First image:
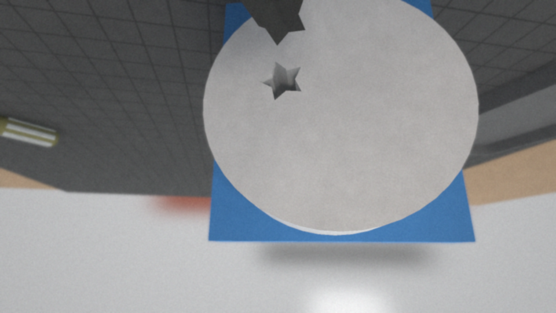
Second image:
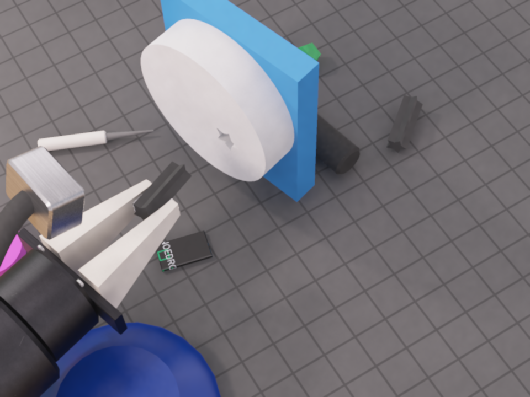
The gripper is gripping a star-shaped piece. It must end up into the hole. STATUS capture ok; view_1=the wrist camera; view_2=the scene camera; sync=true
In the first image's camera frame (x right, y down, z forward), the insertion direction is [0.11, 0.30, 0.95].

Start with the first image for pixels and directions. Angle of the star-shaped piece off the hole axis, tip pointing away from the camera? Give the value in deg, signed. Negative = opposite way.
+10

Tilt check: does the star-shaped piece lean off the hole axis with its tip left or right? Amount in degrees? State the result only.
right, 13 degrees

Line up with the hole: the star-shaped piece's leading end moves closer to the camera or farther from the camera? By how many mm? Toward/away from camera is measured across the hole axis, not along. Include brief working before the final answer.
The first image: tip at (283, 20), hole at (282, 79)
The second image: tip at (180, 170), hole at (226, 139)
Let g be the gap along the axis, d the offset away from the first image's camera, and s the offset to the right in the first image
s ≈ 3.7 mm
In the first image it looks 17.4 mm out along the axis: 0.54 g + 0.84 d - 0.02 s = 17.4
In the second image it looks 34.5 mm out along the axis: 0.93 g + 0.31 d + 0.21 s = 34.5
Solving: g = 37.3 mm, d = -3.2 mm
=> farther, 3.2 mm
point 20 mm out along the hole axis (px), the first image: (276, 50)
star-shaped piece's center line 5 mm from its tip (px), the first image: (278, 11)
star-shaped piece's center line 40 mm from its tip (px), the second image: (145, 211)
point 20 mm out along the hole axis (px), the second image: (204, 159)
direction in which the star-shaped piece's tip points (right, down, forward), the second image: [0.50, -0.64, 0.59]
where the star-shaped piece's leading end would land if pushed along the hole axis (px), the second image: (221, 134)
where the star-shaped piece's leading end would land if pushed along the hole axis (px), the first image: (291, 85)

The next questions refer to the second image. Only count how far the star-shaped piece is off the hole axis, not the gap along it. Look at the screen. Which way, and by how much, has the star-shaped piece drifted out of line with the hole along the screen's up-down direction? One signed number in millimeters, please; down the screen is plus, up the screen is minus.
-4.9 mm
